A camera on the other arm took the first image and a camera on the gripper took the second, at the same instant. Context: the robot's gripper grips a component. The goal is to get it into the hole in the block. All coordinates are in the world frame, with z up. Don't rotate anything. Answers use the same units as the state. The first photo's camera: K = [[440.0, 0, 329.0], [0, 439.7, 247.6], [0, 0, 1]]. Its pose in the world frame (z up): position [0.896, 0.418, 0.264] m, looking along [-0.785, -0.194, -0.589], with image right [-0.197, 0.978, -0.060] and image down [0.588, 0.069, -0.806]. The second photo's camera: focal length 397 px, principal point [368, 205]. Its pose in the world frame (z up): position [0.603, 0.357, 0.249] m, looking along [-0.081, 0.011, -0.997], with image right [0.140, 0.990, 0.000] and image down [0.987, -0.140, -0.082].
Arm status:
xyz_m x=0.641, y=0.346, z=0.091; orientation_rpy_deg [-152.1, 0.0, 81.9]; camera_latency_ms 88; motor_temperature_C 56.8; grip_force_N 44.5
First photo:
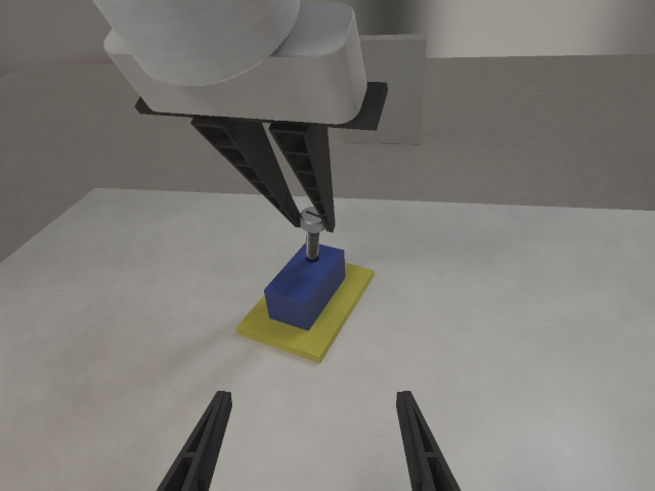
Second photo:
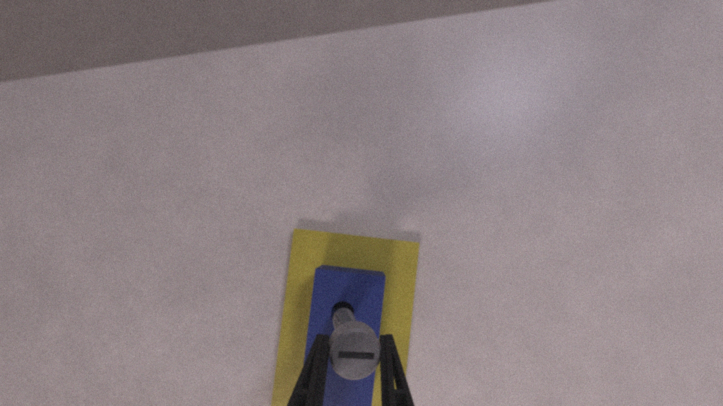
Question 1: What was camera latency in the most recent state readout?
88 ms
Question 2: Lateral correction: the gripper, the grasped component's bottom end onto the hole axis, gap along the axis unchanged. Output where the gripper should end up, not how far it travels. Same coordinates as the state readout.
x=0.640, y=0.346, z=0.091
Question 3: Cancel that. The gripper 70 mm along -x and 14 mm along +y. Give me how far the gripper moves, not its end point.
x=-0.070, y=0.014, z=0.000
